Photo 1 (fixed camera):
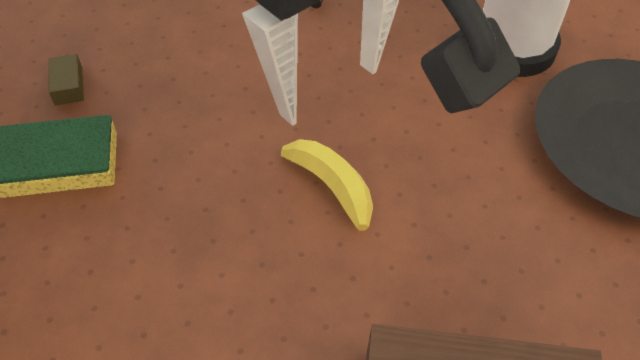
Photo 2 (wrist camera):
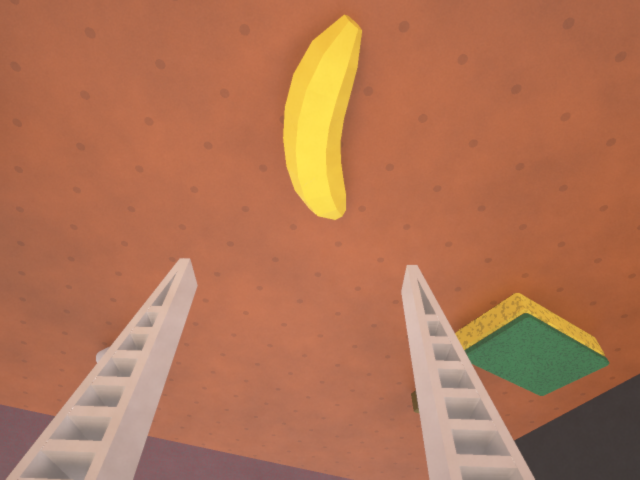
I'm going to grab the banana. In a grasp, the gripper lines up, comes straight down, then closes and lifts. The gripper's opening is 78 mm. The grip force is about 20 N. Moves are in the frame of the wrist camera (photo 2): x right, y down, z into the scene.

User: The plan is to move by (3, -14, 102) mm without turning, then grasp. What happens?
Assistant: The fingers miss it, and close on air.

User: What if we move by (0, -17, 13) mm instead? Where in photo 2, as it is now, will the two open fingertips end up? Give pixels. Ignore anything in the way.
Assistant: (204, 228) and (397, 233)

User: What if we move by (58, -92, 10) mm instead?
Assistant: (347, 39) and (545, 43)

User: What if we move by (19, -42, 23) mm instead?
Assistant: (254, 169) and (436, 174)

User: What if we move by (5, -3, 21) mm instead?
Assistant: (221, 261) and (406, 267)
